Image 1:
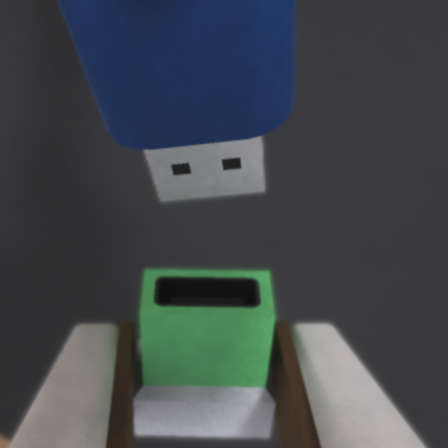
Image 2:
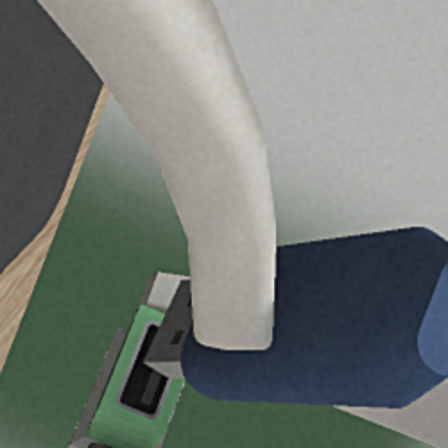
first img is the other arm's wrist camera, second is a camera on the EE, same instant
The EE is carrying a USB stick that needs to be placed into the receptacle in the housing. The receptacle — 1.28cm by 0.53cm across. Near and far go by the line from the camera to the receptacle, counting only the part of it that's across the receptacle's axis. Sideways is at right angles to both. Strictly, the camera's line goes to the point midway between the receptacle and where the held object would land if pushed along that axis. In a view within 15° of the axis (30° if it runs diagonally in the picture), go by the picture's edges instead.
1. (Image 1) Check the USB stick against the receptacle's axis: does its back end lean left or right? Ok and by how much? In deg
Left, 8 degrees
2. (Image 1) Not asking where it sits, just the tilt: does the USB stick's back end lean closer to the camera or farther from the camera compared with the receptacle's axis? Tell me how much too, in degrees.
Closer, 26 degrees
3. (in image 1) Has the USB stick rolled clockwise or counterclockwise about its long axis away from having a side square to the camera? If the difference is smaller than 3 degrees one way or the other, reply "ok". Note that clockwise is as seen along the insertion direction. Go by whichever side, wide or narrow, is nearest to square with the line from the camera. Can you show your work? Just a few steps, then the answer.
Across its tip, its midline runs from (160, 186) to (265, 176)
Square to the camera, that would run from (160, 192) to (264, 170)
So it's rolled about 8° clockwise
Answer: Clockwise
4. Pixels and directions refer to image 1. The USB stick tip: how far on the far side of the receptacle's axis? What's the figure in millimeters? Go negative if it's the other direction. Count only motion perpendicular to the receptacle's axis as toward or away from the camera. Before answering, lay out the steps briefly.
Image 1: tip at (211, 181), receptacle at (207, 291)
Image 2: tip at (175, 328), receptacle at (151, 369)
Let g be the gap along the axis, d the offset away from image 1's camera, and s the offset to the right in image 1
s ≈ 0.0 mm
In image 1 it looks 12.5 mm out along the axis: 0.79 g + 0.62 d = 12.5
In image 2 it looks -0.1 mm across the axis (right is positive): -0.99 d - 0.11 s = -0.1
Solving: g = 15.7 mm, d = 0.1 mm
Answer: 0.1
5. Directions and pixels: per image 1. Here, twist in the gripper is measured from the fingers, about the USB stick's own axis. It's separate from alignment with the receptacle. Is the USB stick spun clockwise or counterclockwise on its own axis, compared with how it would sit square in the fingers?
Clockwise
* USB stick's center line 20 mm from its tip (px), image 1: (186, 38)
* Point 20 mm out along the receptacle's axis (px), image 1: (213, 147)
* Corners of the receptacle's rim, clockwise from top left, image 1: (159, 278), (254, 280), (257, 305), (157, 303)
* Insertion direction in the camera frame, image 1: [0.01, 0.72, 0.70]
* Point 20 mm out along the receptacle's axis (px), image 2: (182, 317)
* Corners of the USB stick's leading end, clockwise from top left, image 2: (180, 278), (206, 296), (169, 378), (142, 362)
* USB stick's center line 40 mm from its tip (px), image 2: (389, 317)
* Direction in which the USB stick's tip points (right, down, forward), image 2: [-0.55, 0.00, 0.83]
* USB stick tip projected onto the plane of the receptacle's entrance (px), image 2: (151, 368)
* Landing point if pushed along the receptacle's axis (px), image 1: (207, 291)
